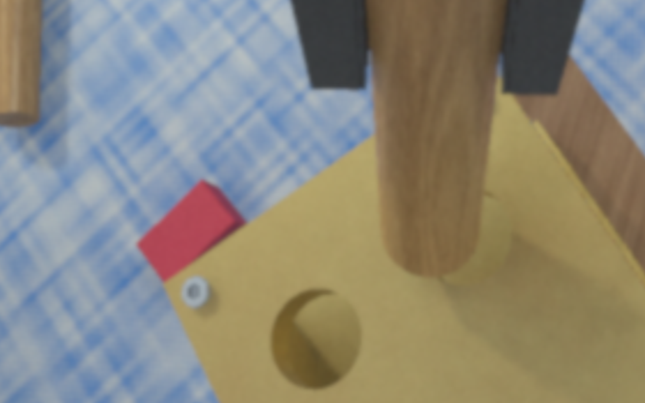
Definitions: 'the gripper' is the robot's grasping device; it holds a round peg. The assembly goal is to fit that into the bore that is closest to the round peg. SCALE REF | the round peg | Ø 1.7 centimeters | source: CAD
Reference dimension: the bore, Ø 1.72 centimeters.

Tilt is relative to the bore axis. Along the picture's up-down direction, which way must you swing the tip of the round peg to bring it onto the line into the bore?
Upward

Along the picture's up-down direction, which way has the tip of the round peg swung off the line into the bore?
Downward

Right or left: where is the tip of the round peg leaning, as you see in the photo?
left

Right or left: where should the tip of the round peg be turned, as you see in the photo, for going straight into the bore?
right

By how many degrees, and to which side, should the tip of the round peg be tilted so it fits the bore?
17° to the right

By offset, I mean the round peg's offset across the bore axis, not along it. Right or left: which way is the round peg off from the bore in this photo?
It's off to the left.

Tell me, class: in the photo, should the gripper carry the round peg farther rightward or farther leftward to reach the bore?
It should carry it farther rightward.
